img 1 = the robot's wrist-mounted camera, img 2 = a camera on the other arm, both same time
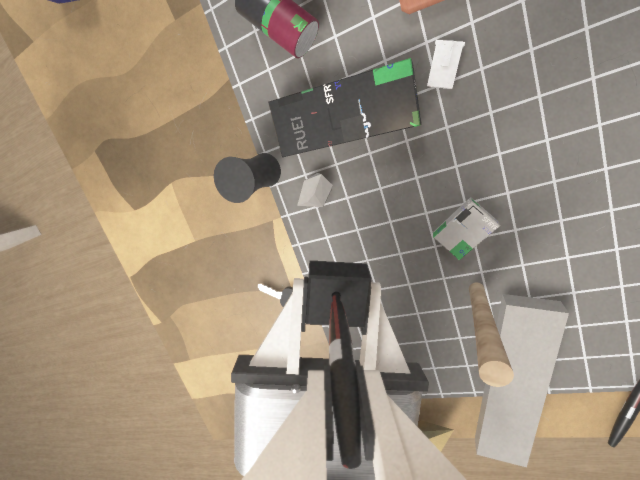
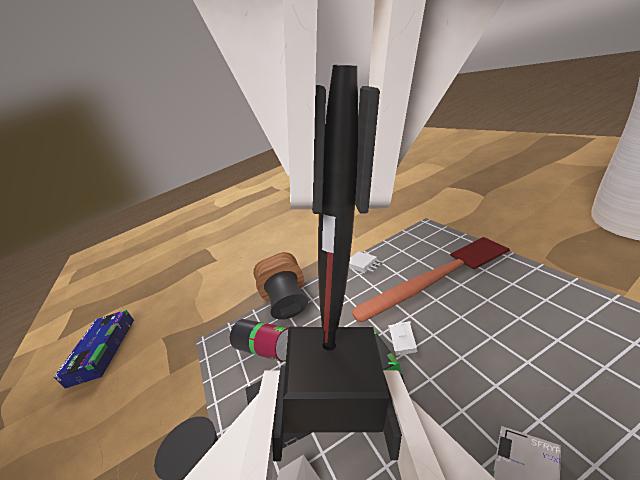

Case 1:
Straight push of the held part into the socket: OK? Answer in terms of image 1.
Yes. It's lined up and straight, so slide it straight in.
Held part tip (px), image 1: x=336, y=296
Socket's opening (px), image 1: x=336, y=295
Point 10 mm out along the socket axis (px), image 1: x=337, y=308
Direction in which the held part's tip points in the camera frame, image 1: [0.00, -0.38, 0.93]
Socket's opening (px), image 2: x=329, y=345
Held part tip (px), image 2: x=329, y=342
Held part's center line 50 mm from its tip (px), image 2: x=338, y=186
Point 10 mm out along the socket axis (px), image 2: x=330, y=320
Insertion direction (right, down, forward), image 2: [-0.03, 0.87, 0.48]
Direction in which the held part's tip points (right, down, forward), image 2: [-0.03, 0.87, 0.48]
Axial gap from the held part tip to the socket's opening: 1.1 mm
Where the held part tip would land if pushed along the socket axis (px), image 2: x=328, y=345
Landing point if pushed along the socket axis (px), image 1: x=336, y=295
